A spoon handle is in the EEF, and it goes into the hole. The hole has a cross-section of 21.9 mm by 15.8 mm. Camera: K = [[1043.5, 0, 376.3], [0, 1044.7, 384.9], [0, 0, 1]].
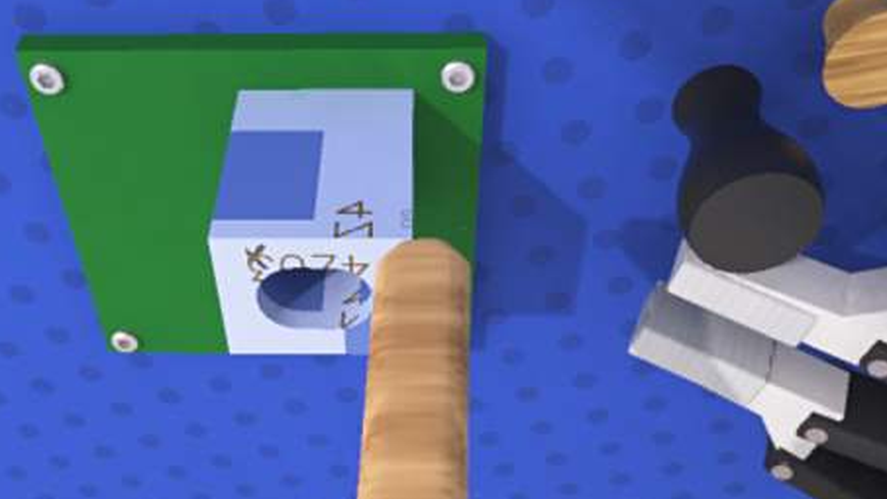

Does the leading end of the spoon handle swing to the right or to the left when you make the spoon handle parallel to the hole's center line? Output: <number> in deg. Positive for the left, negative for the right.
1.3
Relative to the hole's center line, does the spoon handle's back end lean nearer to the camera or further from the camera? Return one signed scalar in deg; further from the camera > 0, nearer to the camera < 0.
7.0
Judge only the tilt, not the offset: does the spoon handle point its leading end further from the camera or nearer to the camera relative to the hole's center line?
Nearer
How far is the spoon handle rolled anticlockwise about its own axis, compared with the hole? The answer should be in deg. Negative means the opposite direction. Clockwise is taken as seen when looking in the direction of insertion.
3.4
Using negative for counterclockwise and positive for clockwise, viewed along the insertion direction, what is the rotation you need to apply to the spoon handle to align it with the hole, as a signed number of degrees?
+3.4°
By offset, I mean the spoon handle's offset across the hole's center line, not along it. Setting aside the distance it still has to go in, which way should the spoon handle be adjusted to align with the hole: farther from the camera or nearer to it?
Farther
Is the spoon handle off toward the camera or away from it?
toward
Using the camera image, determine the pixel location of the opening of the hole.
(314,299)
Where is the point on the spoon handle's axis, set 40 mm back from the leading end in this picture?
(413,466)
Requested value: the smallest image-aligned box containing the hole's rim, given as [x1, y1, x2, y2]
[256, 267, 373, 329]
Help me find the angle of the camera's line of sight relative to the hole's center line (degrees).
44.1°
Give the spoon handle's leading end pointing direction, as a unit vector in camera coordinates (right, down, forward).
[0.06, -0.82, 0.57]
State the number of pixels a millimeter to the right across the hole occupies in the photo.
5.4
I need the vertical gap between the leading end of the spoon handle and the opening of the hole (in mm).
12.2 mm
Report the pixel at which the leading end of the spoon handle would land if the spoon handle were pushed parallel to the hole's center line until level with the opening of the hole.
(423,202)
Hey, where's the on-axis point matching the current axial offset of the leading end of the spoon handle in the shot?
(310,347)
